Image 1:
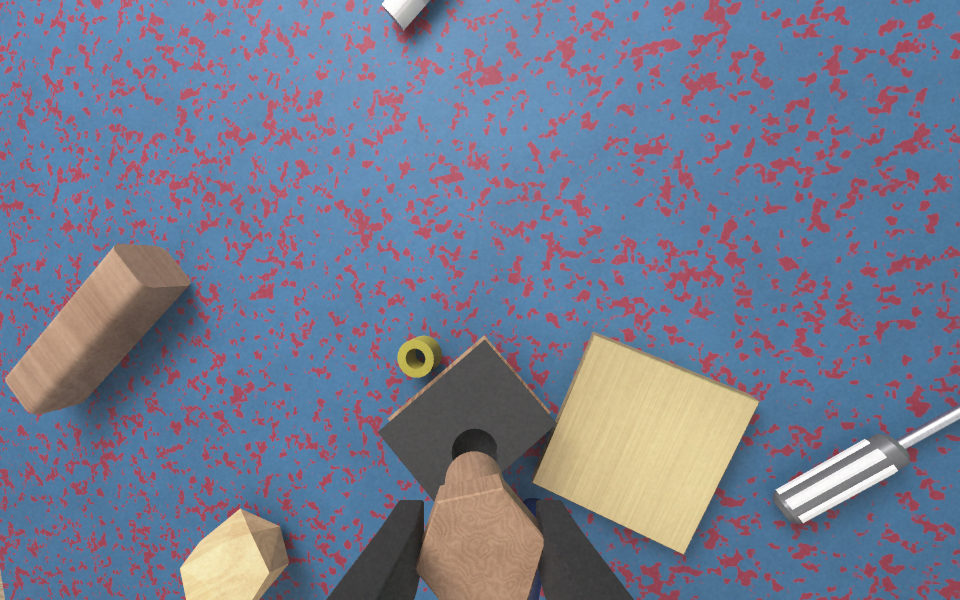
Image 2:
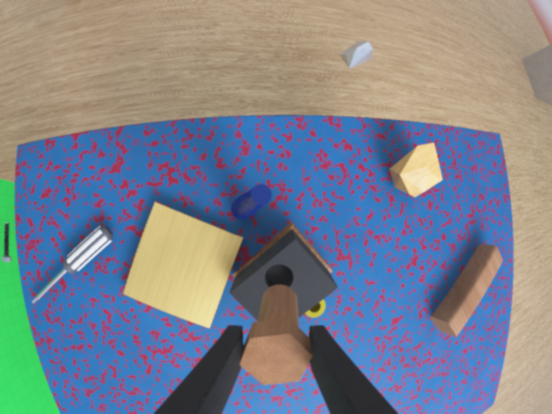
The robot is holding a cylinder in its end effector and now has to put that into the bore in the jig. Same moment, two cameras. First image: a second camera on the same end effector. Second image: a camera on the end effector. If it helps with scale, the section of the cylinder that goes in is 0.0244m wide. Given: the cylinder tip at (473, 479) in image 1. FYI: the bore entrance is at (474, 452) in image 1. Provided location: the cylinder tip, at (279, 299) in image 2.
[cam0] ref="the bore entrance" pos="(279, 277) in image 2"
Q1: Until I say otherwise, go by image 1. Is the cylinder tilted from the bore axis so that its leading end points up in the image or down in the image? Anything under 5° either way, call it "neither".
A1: neither
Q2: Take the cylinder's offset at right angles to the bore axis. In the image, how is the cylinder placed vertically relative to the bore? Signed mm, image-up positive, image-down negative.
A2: -1 mm
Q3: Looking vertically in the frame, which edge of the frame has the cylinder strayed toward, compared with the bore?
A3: The bottom edge
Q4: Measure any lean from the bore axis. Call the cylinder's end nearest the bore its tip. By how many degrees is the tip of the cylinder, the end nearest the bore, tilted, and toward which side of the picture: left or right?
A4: 2° to the left
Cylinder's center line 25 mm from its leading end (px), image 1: (475, 499)
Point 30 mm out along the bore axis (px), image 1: (474, 467)
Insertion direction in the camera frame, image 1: [0.00, 0.11, 0.99]
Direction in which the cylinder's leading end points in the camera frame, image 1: [-0.04, 0.12, 0.99]
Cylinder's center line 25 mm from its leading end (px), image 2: (278, 316)
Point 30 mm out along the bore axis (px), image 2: (279, 292)
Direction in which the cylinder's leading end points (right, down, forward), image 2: [0.04, -0.12, 0.99]
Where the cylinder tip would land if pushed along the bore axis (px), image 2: (279, 276)
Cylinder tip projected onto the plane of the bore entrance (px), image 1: (474, 454)
